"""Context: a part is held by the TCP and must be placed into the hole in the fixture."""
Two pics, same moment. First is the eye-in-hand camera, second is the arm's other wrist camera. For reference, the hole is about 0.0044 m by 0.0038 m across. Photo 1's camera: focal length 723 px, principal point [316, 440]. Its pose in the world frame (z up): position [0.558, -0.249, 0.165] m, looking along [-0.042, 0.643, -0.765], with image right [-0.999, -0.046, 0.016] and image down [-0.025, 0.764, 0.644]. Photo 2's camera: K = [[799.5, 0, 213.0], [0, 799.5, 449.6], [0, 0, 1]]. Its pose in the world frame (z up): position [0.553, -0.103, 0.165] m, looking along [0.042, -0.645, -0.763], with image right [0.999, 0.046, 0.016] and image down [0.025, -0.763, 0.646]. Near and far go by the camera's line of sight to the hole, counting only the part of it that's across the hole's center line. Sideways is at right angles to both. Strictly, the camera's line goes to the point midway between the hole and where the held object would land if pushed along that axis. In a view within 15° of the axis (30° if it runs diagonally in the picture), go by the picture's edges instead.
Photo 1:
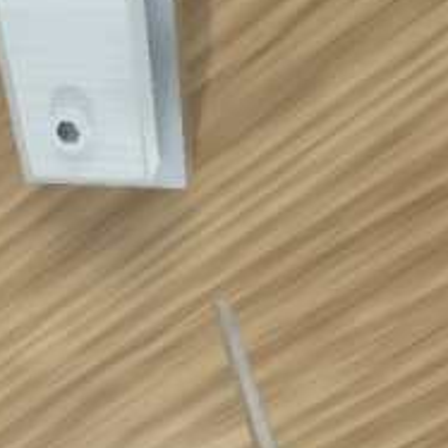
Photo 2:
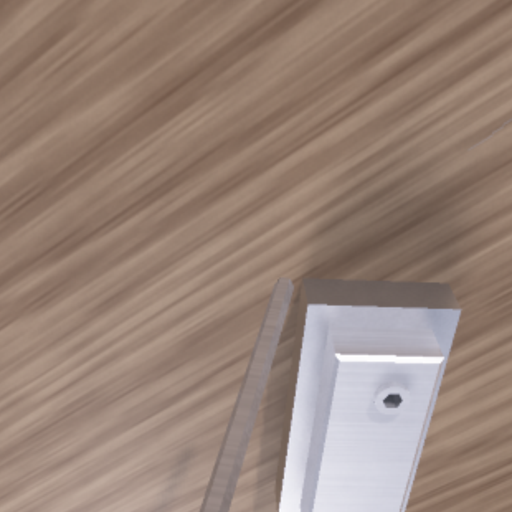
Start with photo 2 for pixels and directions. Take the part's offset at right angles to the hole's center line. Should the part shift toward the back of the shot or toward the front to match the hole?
Toward the back
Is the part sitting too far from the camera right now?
No
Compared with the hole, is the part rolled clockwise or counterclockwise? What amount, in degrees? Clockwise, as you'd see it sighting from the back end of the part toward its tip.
counterclockwise, 2°
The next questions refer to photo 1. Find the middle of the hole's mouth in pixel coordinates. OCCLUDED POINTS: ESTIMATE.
[68, 132]
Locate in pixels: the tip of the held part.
[221, 306]
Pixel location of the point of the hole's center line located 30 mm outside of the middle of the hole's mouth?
[19, 194]
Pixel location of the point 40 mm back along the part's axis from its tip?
[257, 422]
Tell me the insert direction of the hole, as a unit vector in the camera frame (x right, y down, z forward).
[-0.02, -0.64, 0.76]
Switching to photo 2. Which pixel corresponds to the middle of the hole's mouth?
[392, 401]
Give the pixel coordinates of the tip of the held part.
[284, 285]
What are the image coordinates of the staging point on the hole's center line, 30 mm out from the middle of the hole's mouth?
[422, 496]
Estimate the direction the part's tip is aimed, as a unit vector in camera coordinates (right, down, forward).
[0.22, -0.64, 0.74]
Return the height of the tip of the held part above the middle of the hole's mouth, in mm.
7 mm
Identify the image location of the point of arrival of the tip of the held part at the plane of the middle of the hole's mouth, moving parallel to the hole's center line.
[281, 266]
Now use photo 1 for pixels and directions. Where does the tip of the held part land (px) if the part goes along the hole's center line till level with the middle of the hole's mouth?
[224, 289]
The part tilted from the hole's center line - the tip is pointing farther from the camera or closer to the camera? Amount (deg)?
farther, 7°
